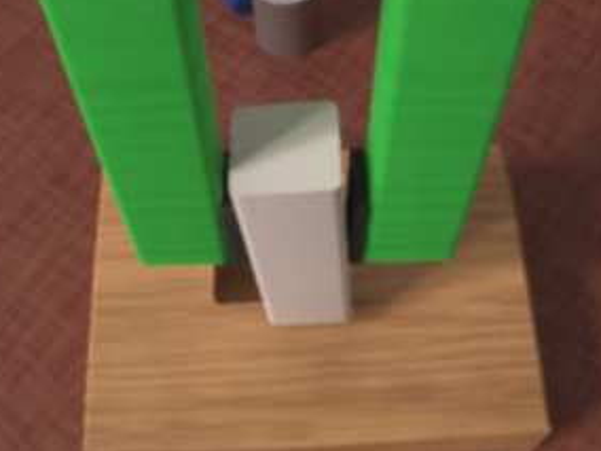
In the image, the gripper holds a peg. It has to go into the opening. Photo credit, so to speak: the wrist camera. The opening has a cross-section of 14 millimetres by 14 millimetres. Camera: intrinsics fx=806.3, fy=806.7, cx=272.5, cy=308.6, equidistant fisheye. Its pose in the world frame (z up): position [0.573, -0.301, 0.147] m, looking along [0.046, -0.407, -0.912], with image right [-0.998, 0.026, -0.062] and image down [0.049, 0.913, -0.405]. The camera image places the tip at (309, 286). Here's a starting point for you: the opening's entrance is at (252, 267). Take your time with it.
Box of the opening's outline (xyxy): [213, 231, 292, 305]
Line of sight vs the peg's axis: 26°
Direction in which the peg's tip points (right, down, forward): [0.11, 0.40, 0.91]
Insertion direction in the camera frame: [0.06, 0.40, 0.91]
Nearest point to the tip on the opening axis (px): (249, 255)
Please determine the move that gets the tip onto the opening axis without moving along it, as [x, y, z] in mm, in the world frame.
[10.1, -6.5, 0.0]
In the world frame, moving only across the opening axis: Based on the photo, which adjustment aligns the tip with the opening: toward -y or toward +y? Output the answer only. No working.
-y
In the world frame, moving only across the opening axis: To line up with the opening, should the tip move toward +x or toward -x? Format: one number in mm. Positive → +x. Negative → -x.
+10.1
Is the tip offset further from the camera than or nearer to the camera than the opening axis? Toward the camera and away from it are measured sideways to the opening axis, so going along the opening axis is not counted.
Nearer
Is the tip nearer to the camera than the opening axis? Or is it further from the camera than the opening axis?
Nearer
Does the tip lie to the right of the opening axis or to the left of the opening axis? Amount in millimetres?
Right, 9.5 mm
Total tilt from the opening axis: 3°
